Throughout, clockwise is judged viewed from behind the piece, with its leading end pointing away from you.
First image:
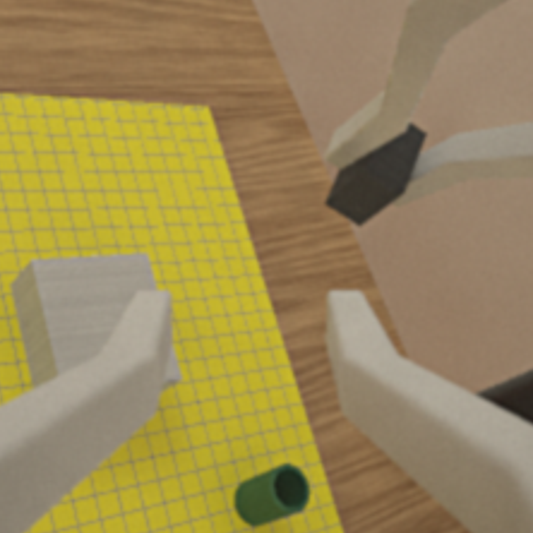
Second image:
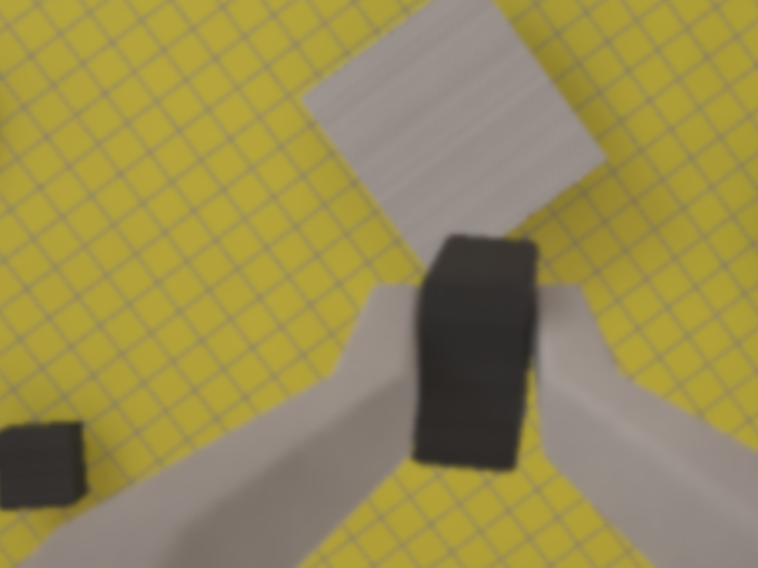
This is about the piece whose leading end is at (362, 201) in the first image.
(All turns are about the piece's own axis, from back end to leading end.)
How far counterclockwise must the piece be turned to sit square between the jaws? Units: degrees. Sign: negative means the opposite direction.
6
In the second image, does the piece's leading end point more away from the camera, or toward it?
away
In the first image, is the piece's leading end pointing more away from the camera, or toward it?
toward
